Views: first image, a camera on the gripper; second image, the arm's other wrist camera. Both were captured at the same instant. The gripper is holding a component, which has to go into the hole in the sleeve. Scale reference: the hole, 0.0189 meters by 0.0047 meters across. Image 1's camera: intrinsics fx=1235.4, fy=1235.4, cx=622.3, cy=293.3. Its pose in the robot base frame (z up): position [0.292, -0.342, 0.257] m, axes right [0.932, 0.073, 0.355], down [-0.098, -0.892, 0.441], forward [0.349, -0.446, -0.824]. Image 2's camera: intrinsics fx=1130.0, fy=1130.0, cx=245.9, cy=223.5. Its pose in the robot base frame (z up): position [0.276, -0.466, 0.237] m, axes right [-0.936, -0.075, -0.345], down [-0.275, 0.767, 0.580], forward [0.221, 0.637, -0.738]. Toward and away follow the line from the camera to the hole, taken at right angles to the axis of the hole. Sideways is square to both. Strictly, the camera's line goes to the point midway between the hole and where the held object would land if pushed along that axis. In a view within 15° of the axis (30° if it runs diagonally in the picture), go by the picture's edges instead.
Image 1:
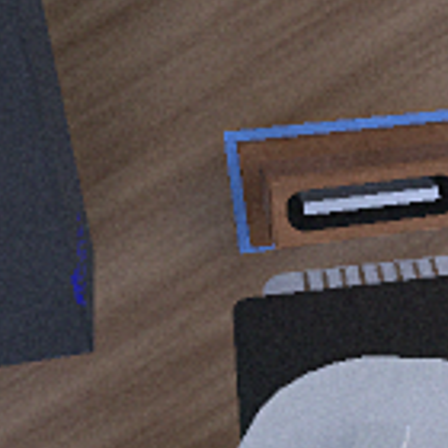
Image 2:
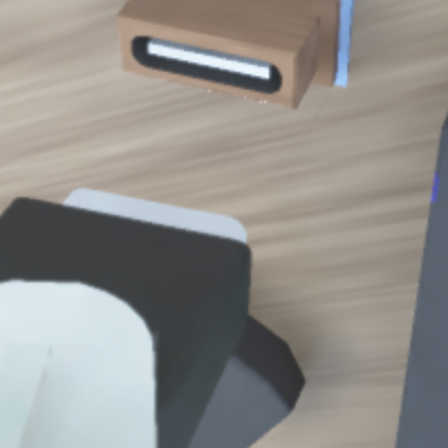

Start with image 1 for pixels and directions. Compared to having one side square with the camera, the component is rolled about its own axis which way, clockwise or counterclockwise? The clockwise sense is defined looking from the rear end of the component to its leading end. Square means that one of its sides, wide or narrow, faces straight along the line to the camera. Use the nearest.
clockwise
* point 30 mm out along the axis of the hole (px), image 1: [434, 292]

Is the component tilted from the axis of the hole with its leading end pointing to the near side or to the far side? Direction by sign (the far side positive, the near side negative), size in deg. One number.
-10
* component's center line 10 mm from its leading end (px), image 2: [120, 275]
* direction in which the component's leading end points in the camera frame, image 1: [-0.29, -0.54, 0.79]
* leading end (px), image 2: [157, 220]
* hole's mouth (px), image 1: [373, 202]
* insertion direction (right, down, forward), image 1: [-0.36, -0.33, 0.87]
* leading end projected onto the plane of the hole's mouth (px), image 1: [328, 208]
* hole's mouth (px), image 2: [205, 64]
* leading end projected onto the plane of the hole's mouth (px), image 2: [244, 72]
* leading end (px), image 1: [369, 283]
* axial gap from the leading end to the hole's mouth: 25 mm

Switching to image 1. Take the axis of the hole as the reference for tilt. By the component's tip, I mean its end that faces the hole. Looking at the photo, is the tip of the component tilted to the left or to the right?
To the right.

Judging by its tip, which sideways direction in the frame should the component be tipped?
Left
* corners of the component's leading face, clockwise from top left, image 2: [69, 184], [247, 219], [245, 256], [71, 221]
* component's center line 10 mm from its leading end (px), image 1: [384, 346]
